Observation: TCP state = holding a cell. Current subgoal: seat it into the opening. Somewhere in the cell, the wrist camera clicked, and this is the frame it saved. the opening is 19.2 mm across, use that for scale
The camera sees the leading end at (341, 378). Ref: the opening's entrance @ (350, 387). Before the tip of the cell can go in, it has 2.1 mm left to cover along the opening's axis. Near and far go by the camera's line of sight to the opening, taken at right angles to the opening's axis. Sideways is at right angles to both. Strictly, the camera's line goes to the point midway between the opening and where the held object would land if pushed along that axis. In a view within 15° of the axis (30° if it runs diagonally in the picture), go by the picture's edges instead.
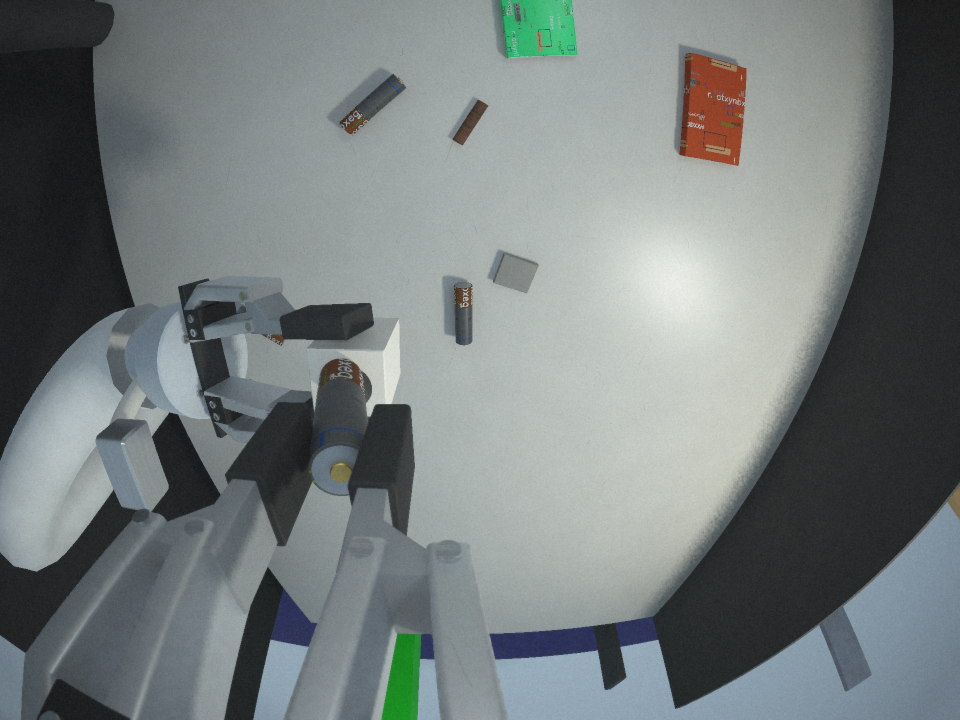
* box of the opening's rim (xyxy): [328, 366, 372, 407]
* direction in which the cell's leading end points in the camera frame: [-0.30, -0.34, 0.89]
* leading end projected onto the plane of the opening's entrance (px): (342, 376)
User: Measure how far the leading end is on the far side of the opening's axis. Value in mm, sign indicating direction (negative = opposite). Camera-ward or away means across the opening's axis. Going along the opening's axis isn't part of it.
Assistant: -2.6
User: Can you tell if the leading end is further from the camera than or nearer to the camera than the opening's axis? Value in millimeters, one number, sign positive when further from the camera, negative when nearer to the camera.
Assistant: -2.6
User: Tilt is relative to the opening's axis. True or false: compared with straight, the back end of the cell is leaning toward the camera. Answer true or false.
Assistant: true
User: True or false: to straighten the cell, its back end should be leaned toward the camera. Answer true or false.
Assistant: false
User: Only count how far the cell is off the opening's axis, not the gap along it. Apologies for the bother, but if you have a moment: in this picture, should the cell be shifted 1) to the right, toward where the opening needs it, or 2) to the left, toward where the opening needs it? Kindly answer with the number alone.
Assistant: 1
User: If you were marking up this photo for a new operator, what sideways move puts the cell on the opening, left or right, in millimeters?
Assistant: Right, 5.0 mm
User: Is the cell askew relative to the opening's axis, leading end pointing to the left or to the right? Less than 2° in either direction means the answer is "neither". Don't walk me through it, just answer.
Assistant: left
